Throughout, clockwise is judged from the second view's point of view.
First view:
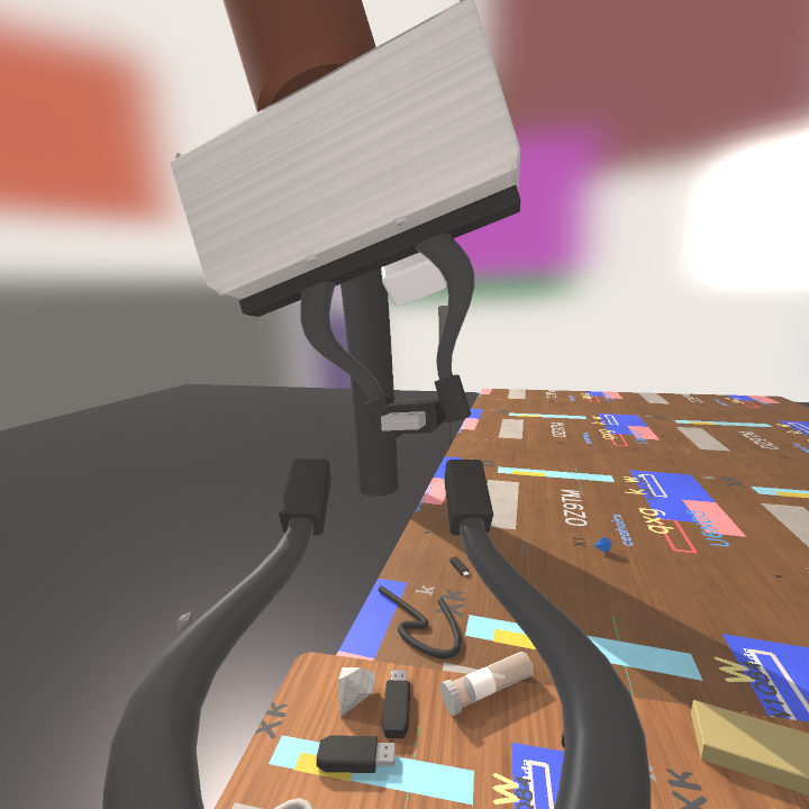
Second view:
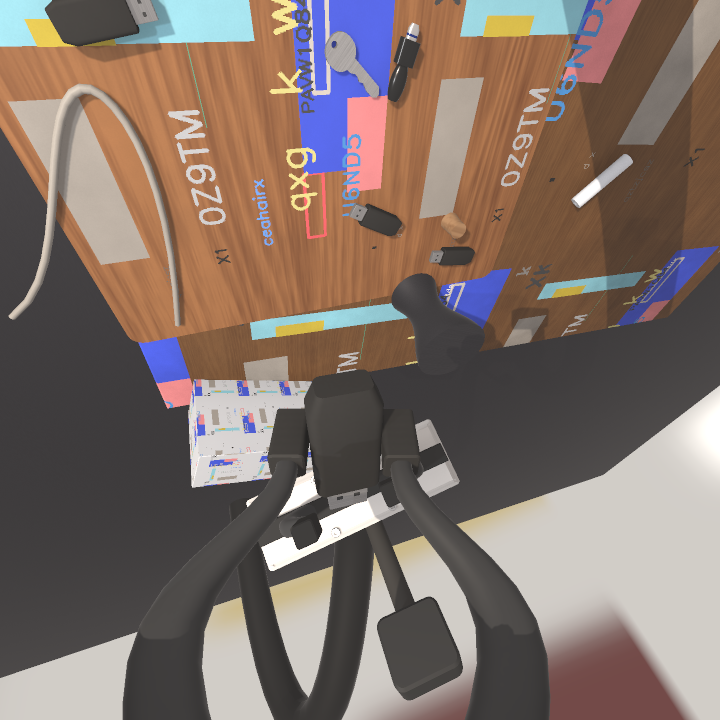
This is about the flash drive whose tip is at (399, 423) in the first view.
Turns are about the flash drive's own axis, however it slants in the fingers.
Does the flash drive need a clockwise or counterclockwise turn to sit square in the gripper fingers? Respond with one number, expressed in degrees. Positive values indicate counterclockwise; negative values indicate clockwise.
-14
